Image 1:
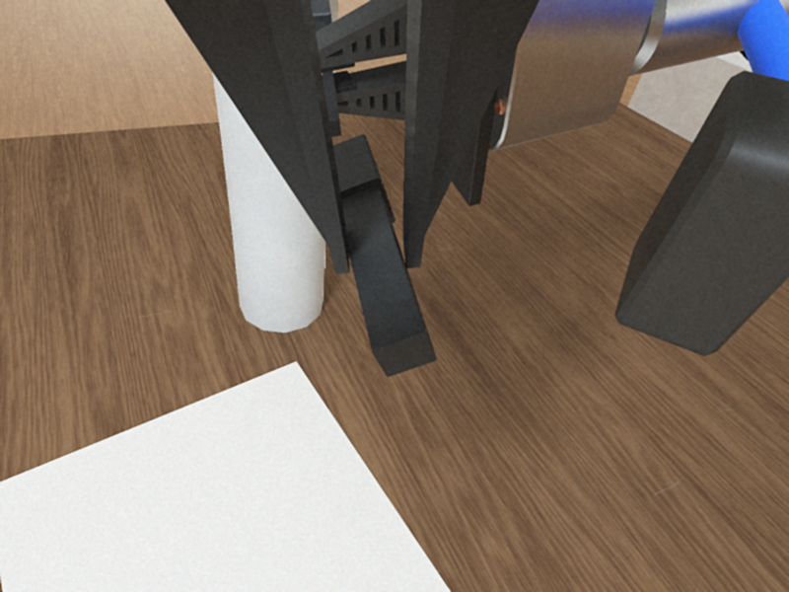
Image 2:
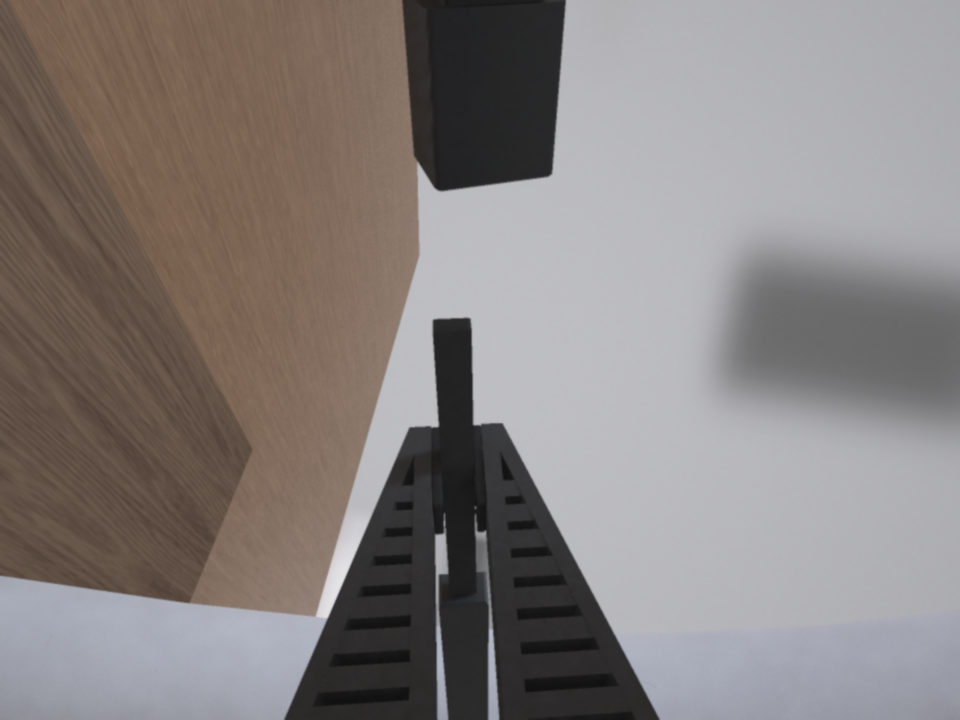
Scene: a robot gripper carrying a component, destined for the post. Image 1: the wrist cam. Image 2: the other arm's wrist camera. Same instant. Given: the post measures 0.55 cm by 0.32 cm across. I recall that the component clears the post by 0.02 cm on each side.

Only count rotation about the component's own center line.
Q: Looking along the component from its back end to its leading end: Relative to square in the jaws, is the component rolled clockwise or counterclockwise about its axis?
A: counterclockwise

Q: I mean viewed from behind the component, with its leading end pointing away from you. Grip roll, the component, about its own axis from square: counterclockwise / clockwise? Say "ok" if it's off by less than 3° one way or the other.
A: counterclockwise

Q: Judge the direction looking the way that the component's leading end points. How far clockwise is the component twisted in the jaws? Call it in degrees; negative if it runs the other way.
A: -14
